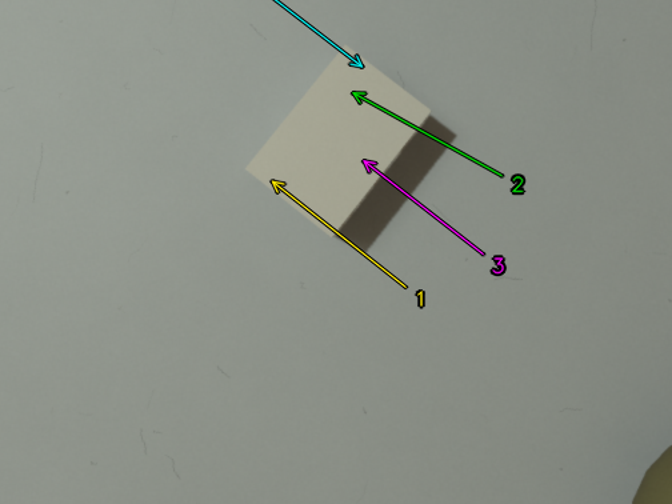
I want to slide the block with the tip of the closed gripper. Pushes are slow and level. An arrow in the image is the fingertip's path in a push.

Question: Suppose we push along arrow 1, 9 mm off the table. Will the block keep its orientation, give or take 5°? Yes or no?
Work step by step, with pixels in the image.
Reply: The push goes from (405, 287) to (272, 181).
In the image, it goes mostly left.
The center of mass is at (339, 143).
The push's line passes below the center of mass.
Pushing left, below the center of mass, turns it clockwise.
Answer: No
